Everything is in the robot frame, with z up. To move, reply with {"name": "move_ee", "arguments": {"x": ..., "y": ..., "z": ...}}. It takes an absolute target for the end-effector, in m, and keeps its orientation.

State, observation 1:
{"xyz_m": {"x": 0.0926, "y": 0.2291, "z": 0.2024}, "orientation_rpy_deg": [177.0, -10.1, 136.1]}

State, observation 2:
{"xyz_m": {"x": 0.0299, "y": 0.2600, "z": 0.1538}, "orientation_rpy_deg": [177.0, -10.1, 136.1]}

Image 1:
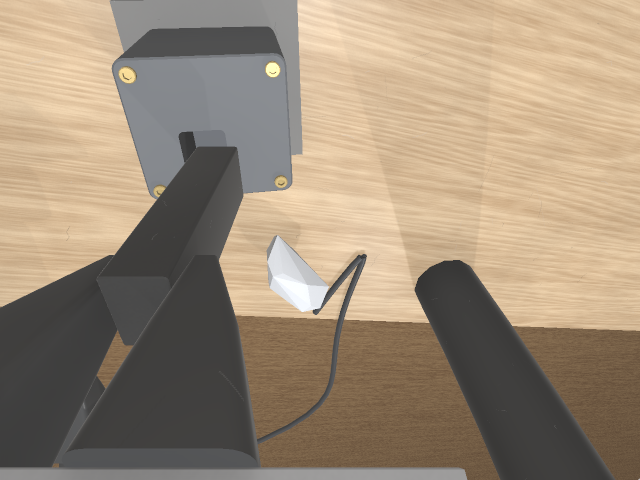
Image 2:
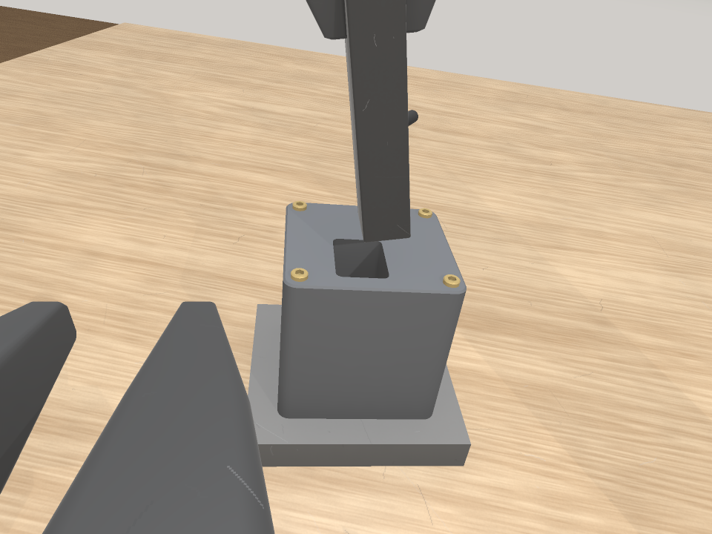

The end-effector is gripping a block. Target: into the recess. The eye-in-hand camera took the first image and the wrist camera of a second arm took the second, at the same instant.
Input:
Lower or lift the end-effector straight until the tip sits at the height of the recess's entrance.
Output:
{"name": "move_ee", "arguments": {"x": 0.0299, "y": 0.2600, "z": 0.1399}}
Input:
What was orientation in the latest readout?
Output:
[177.0, -10.1, 136.1]
